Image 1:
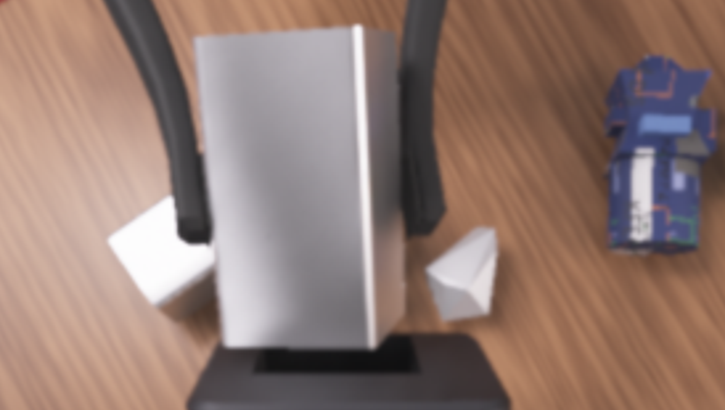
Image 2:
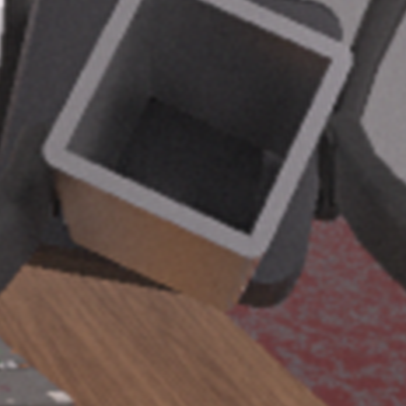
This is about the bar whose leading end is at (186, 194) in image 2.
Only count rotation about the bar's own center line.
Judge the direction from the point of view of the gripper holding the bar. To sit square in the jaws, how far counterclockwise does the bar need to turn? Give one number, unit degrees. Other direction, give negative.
27
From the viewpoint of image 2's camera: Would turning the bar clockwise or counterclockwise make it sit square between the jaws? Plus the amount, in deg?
27° counterclockwise
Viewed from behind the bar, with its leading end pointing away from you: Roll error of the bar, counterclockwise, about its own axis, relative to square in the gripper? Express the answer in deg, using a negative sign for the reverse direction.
-27
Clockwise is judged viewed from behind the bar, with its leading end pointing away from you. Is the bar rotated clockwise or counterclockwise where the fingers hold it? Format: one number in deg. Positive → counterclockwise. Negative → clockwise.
-27
